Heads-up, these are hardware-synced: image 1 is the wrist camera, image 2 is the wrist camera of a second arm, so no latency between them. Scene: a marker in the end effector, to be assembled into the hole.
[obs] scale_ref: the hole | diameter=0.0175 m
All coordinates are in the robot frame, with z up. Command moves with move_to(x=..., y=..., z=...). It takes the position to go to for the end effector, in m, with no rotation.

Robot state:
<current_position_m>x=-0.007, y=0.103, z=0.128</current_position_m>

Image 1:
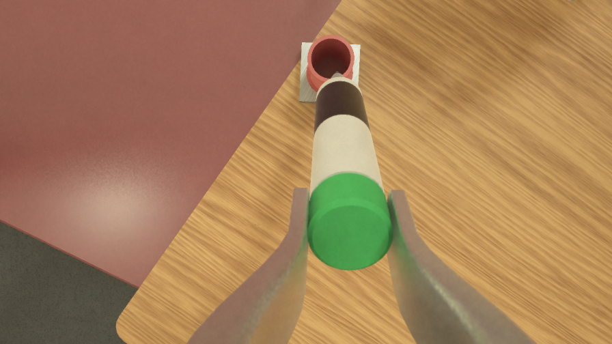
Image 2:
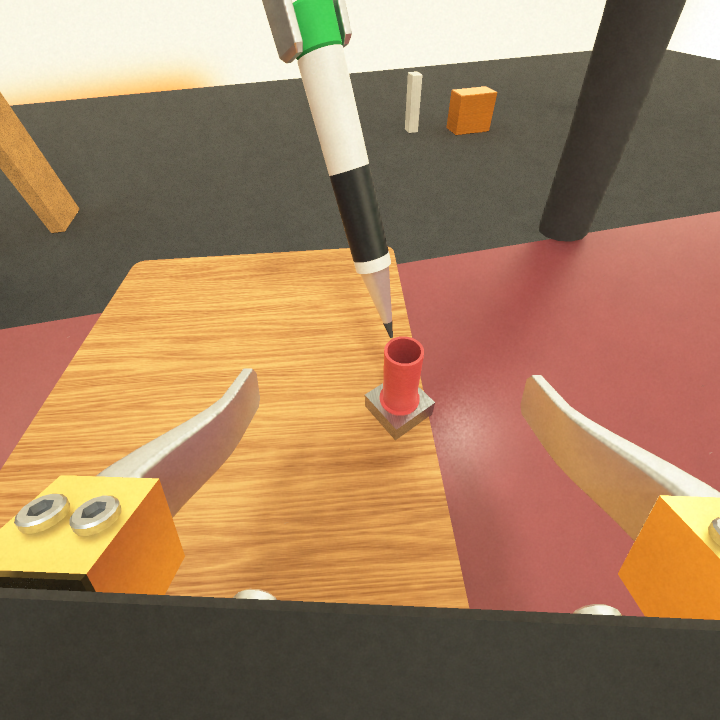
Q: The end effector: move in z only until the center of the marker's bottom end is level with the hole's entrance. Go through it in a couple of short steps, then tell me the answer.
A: Now at x=-0.007, y=0.103, z=0.128
Move by x=0.000, y=0.000, z=-0.006
x: -0.007 + 0.000 = -0.007
y: 0.103 + 0.000 = 0.103
z: 0.128 - 0.006 = 0.122
=> move_to(x=-0.007, y=0.103, z=0.122)
